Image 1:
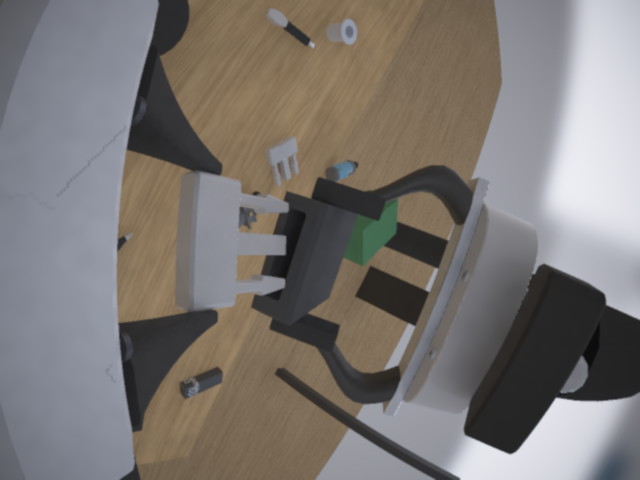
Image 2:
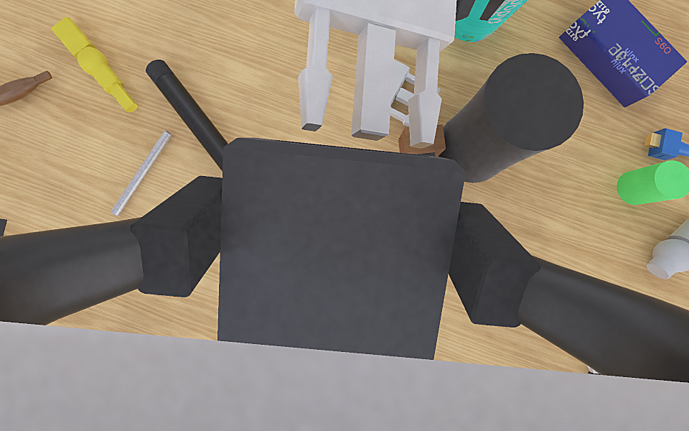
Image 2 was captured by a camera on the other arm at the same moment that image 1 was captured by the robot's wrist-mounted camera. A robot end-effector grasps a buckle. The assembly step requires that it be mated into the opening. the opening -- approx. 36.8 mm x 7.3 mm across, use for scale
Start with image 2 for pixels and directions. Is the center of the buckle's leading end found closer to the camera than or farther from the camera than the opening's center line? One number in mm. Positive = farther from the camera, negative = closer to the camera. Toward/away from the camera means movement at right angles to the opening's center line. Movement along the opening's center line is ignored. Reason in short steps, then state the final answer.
Image 2: leading end at (369,136), opening at (352,148)
Image 1: leading end at (280,245), opening at (284,255)
Let g be the gap along the axis, d the offset away from image 2's camera, and s the offset to the right in image 2
s ≈ 3.7 mm
In image 2 it looks 3.1 mm out along the axis: 1.0 g + 0.03 d = 3.1
In image 1 it looks 0.9 mm out along the axis: 0.41 g + 0.77 d - 0.48 s = 0.9
Solving: g = 3.0 mm, d = 1.9 mm
Answer: 1.9
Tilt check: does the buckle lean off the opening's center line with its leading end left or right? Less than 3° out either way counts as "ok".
ok
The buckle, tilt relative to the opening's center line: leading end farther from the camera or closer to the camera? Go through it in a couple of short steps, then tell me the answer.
If it were straight, the buckle would be seen about 90° from end-on
It's seen about 104° from end-on
Its back end leans 104 - 90 = 14° farther from the camera, so its leading end points closer to the camera
Answer: closer
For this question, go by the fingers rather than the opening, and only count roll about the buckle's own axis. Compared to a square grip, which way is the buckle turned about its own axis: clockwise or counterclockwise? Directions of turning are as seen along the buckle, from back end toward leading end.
clockwise
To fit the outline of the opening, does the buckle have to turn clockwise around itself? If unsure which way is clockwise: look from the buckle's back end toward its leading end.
yes
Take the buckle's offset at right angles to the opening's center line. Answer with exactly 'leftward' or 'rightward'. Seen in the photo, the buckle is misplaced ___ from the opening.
rightward
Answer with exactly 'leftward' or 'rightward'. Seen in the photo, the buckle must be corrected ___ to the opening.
leftward
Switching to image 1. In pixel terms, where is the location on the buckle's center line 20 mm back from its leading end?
(242,243)
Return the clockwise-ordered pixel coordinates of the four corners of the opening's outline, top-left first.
(290,207), (307,213), (278,301), (263,294)
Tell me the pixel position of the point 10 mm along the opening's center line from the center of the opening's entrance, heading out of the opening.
(273,257)
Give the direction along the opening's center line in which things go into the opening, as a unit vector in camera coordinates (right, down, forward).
[0.30, -0.02, 0.95]
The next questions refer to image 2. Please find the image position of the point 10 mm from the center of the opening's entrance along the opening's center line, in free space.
(357,104)
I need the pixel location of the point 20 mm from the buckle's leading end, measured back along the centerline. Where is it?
(375,54)
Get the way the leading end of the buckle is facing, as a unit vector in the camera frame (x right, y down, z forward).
[-0.07, 1.00, -0.04]
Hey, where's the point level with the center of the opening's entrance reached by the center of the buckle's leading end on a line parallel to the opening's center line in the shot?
(368,149)
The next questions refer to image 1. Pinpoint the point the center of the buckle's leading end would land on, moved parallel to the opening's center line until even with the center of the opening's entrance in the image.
(283,244)
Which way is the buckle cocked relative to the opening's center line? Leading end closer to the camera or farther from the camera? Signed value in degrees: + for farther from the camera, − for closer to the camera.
-13
